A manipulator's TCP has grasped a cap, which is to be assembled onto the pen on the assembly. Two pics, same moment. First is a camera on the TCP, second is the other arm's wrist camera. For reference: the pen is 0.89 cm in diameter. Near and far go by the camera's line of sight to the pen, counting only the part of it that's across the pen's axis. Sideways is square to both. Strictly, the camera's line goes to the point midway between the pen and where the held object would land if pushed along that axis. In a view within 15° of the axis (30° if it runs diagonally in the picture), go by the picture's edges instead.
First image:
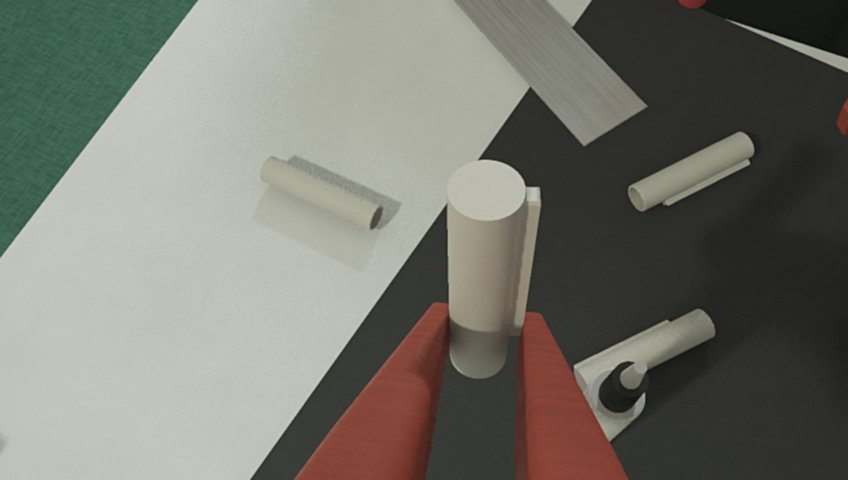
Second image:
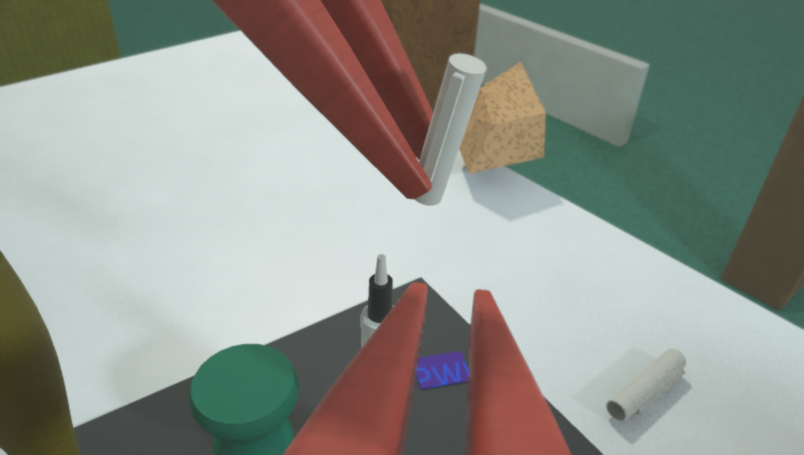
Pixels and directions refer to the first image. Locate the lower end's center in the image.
(478, 353)
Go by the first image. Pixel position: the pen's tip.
(640, 367)
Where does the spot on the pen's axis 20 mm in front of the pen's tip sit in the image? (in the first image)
(664, 339)
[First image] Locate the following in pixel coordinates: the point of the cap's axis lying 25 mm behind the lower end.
(481, 288)
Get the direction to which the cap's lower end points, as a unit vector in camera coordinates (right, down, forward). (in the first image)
[0.03, 0.59, 0.81]
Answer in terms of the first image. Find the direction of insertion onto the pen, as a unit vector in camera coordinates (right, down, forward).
[0.05, 0.41, 0.91]
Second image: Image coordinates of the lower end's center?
(425, 195)
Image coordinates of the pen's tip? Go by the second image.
(381, 256)
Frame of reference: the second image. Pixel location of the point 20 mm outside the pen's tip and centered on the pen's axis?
(382, 205)
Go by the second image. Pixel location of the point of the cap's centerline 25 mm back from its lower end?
(444, 138)
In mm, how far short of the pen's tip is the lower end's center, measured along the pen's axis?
3.8 mm
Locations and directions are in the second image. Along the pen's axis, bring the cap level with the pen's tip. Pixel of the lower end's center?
(425, 204)
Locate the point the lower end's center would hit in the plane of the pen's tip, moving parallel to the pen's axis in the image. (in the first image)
(477, 358)
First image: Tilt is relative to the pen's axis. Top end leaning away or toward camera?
away
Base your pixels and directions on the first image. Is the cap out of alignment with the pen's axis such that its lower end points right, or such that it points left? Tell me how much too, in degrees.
5° right
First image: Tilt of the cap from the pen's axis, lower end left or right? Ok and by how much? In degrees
5° right
